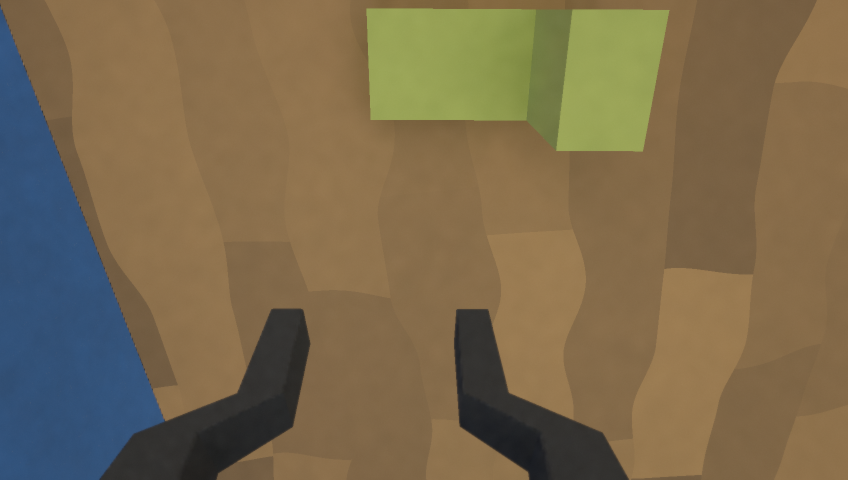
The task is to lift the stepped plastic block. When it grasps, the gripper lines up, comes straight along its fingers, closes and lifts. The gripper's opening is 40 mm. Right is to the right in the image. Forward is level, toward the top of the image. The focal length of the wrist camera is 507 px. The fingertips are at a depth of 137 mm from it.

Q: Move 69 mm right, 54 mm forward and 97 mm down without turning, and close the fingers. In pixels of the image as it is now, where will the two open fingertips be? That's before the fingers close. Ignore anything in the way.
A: (515, 74) and (615, 75)

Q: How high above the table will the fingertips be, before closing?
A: 44 mm

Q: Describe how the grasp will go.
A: A finger hits the stepped plastic block on the way in.

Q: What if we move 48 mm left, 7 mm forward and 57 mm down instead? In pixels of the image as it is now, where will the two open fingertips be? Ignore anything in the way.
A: (206, 224) and (315, 224)

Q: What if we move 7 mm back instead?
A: (309, 348) and (454, 348)

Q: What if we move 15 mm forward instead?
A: (301, 279) and (456, 279)

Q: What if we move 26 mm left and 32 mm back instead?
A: (229, 417) and (364, 417)

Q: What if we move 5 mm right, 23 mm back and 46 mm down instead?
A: (350, 309) and (458, 309)

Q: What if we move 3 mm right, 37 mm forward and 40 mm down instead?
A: (331, 154) and (459, 154)

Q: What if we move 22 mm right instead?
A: (388, 327) and (535, 327)

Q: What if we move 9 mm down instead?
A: (313, 310) and (452, 310)
